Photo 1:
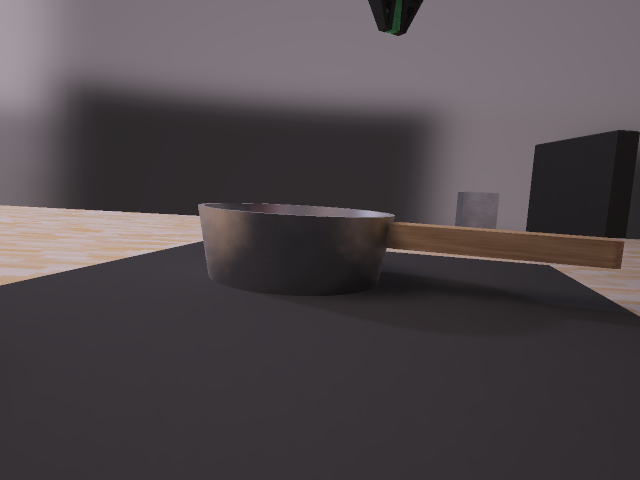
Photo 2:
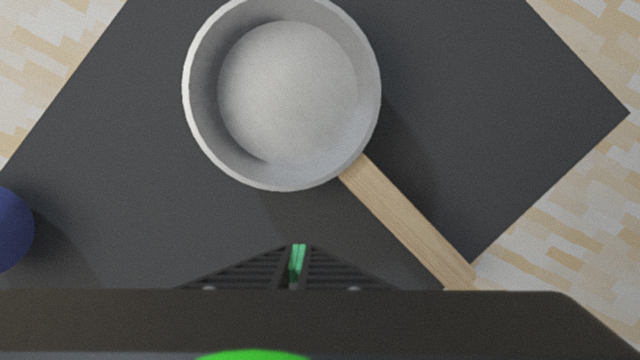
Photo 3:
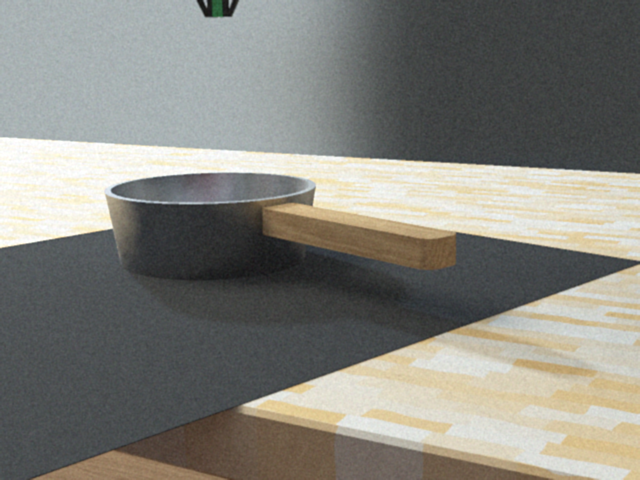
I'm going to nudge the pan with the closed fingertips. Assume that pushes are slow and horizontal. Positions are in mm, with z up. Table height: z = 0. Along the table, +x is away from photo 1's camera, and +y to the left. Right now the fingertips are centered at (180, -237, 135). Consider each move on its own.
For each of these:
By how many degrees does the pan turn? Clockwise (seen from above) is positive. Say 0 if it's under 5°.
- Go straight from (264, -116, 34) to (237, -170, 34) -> 0
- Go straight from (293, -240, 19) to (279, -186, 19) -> -29
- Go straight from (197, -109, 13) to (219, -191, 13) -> 0
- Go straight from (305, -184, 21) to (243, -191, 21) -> -17
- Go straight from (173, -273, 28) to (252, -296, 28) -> -38
